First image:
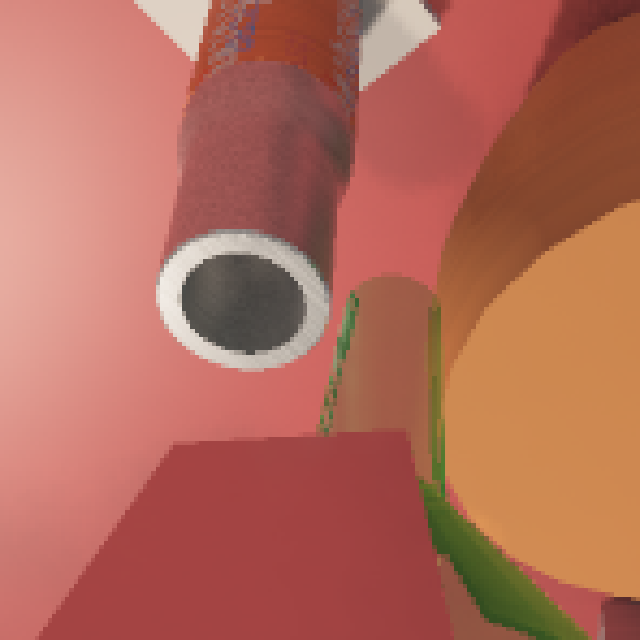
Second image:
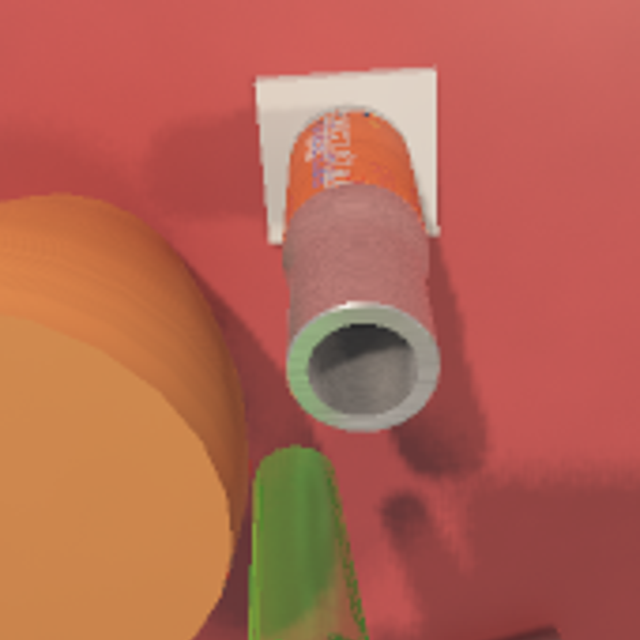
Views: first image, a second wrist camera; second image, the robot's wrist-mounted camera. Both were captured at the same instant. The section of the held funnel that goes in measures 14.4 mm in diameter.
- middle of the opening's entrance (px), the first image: (243, 305)
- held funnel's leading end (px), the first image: (392, 315)
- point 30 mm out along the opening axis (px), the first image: (216, 485)
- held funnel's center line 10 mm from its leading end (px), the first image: (387, 368)
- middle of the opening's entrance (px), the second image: (362, 371)
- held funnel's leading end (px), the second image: (295, 479)
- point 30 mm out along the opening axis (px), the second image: (372, 524)
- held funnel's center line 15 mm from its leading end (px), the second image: (301, 556)
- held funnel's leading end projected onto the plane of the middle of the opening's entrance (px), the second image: (296, 461)
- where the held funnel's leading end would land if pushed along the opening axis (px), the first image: (393, 295)
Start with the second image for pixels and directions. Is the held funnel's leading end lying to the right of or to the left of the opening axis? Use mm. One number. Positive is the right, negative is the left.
-9.6
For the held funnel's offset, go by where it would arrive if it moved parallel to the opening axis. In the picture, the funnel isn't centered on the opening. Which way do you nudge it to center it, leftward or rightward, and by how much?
Rightward, 9.6 mm
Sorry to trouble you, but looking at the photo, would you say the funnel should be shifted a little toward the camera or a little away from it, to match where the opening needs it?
toward
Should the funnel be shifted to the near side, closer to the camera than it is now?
Yes
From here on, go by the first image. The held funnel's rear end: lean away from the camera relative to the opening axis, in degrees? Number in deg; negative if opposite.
-3
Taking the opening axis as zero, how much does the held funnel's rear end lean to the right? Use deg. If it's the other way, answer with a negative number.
-3
